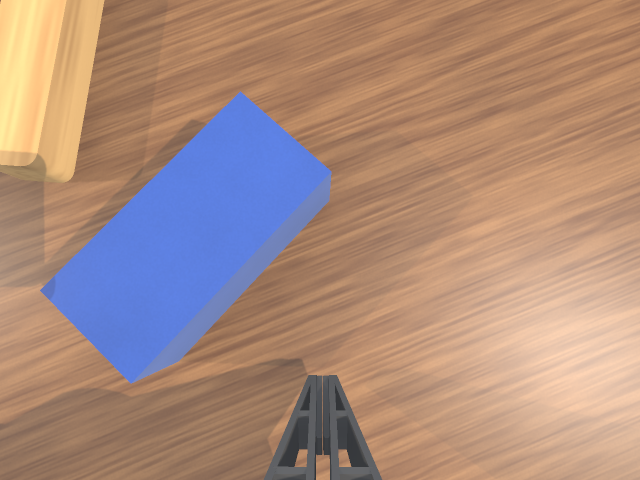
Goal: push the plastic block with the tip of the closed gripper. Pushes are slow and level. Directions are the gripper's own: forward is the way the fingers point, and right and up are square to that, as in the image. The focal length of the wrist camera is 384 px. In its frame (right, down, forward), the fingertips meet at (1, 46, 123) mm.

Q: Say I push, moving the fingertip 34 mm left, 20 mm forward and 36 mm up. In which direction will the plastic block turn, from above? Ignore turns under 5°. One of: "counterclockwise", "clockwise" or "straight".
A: straight

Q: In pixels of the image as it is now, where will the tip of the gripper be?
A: (222, 255)
